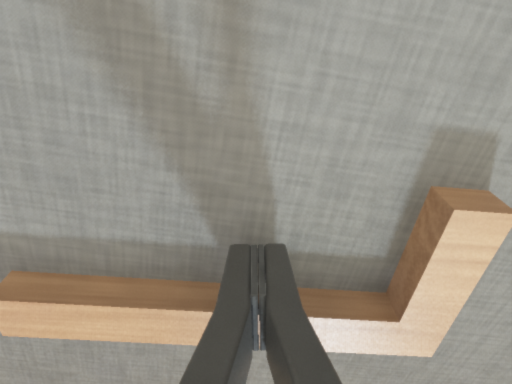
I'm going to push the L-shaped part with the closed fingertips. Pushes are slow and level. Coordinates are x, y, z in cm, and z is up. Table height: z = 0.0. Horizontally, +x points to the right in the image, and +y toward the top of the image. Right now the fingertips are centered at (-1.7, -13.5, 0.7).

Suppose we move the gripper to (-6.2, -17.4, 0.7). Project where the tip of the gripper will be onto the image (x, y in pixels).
(128, 356)

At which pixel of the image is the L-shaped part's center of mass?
(272, 303)

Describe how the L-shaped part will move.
It slides, and turns counterclockwise by about 25° (seen from above).
